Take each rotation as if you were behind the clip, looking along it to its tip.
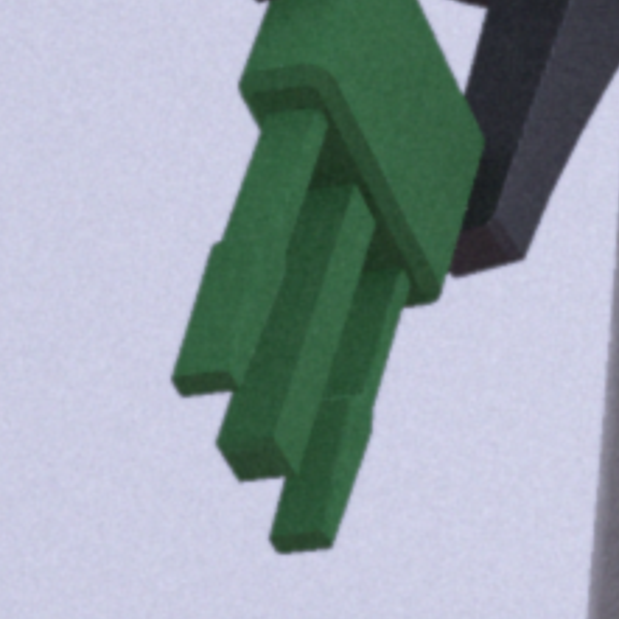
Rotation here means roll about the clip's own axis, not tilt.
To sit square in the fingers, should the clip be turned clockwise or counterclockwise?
clockwise

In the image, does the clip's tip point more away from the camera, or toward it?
toward
